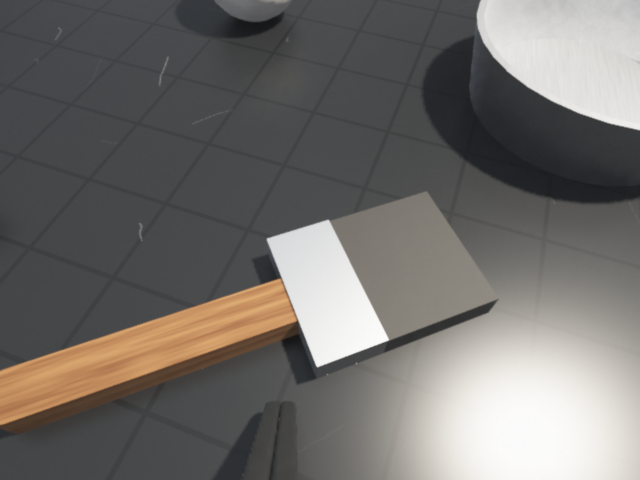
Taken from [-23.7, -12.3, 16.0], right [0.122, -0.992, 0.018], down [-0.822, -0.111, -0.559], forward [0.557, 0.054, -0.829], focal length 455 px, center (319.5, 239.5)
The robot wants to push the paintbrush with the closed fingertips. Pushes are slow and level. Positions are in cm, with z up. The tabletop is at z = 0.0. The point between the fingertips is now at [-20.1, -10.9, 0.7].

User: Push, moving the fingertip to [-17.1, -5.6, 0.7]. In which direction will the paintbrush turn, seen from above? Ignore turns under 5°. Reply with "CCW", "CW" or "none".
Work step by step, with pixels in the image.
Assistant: The push goes from [281, 407] to [153, 303].
In the image, it goes mostly left.
The center of mass is at [301, 301].
The push's line passes below the center of mass.
Pushing left, below the center of mass, turns it clockwise.
Answer: CW
